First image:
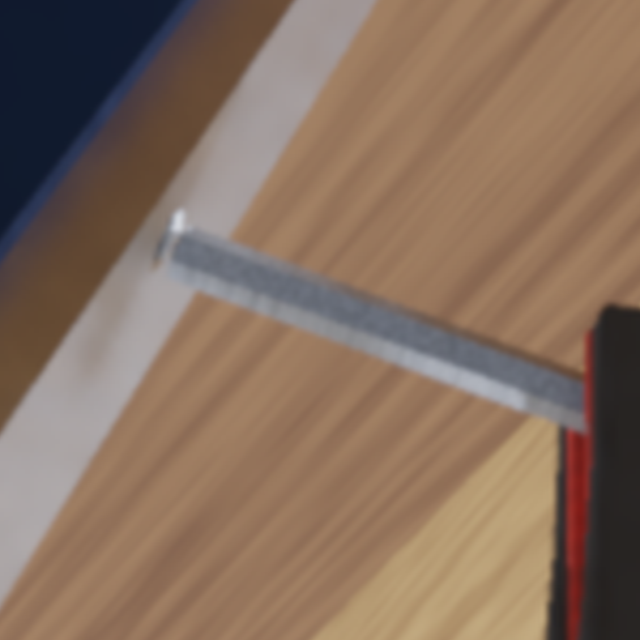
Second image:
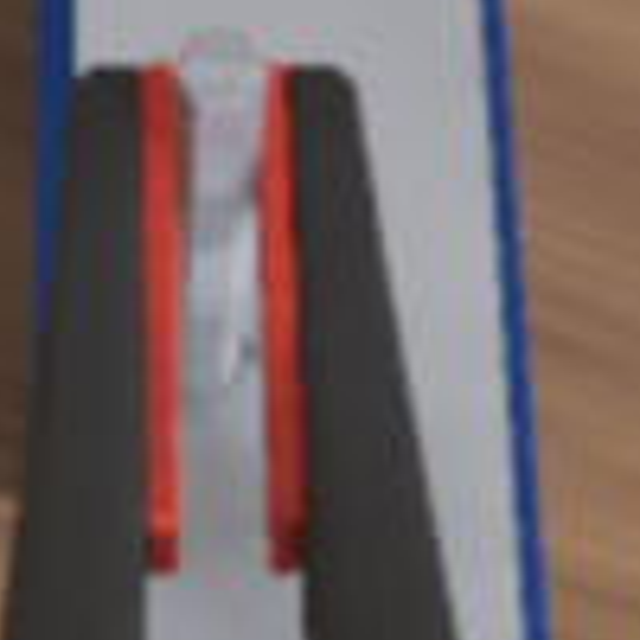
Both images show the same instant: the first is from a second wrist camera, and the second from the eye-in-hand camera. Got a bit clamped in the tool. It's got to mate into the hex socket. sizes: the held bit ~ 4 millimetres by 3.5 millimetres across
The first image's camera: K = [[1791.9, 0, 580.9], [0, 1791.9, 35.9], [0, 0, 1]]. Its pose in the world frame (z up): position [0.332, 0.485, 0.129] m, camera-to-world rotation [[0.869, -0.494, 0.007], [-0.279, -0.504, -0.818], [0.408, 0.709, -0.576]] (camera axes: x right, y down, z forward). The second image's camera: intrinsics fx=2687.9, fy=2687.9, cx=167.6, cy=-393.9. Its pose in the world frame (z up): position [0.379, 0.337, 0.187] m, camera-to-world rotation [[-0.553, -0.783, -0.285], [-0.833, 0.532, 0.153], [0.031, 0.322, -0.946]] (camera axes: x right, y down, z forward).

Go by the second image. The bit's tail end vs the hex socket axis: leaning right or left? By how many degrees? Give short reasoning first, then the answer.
Leading end at (203, 364)
30 mm back along its center line: (213, 191)
If it were straight, that would be at (234, 212)
The difference has a component of 21.0 px left
At about 20.97 px/mm, that's 21.0 / 20.97 = 1.0 mm
Its tail end leans asin(1.0 / 30) = 2° that way, so its leading end points right
=> left, 2°

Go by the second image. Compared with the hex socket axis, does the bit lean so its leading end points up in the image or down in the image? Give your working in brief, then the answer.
Leading end at (203, 364)
30 mm back along its center line: (213, 191)
If it were straight, that would be at (234, 212)
The difference has a component of 21.1 px up in the image
At about 20.6 px/mm, that's 21.1 / 20.6 = 1.0 mm
Its tail end leans asin(1.0 / 30) = 2° that way, so its leading end points down in the image
=> down

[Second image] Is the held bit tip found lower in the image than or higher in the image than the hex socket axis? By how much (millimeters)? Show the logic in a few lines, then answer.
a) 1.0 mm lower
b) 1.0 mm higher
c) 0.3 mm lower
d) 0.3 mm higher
Leading end at (203, 364), hex socket at (211, 352)
Gap along the axis ≈ 1.1 mm
Pushed straight in, it lands at (202, 369)
Its miss has a component of 17.2 px down in the image
Scale that way ≈ 17.49 px/mm
Offset = 17.2 / 17.49 = 1.0 mm
=> a

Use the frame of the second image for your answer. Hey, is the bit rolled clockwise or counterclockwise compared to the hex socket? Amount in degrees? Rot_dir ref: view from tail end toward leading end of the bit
0°
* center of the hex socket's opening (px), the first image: (168, 240)
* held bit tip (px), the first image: (177, 251)
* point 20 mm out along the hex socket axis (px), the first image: (425, 350)
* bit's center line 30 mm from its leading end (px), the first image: (575, 399)
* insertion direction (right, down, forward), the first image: [-0.92, -0.39, 0.03]
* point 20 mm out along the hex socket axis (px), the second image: (231, 257)
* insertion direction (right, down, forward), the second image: [-0.04, 0.49, 0.87]
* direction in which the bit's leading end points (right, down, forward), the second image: [0.00, 0.52, 0.86]
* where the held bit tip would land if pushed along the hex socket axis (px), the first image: (162, 245)
